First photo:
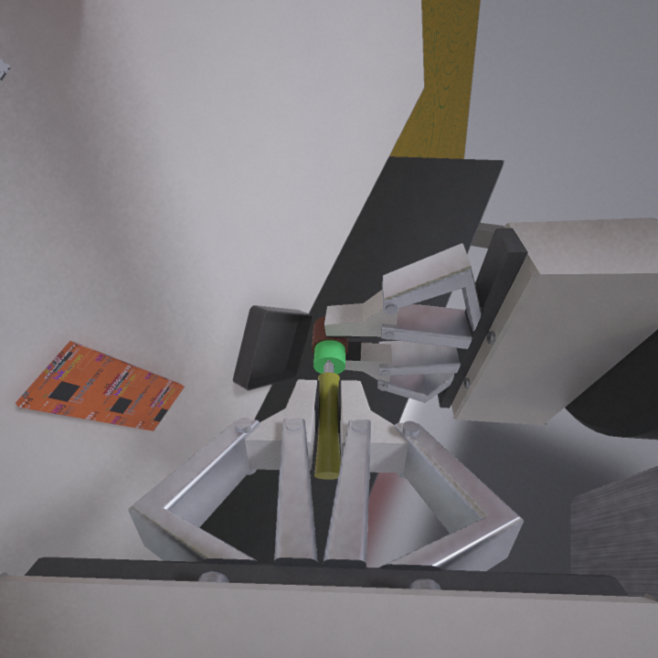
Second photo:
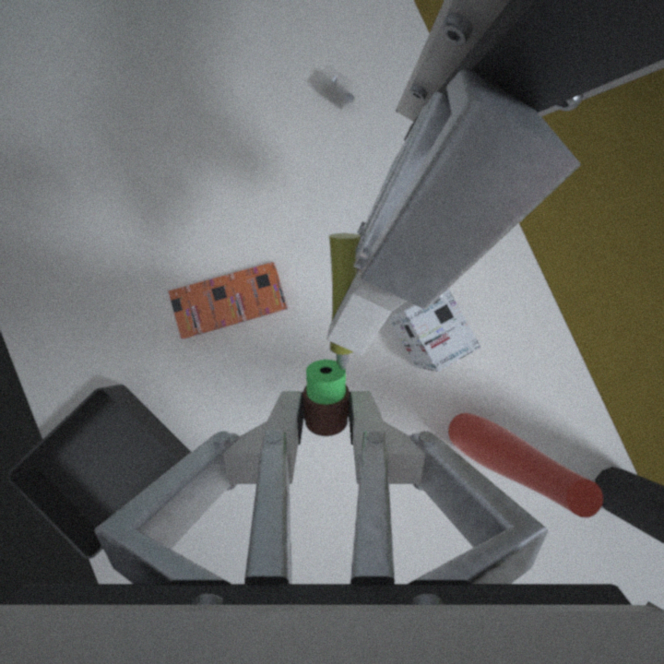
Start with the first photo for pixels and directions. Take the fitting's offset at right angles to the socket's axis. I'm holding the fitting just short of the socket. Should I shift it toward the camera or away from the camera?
I should shift it away from the camera.
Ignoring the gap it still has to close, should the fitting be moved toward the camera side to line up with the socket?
No
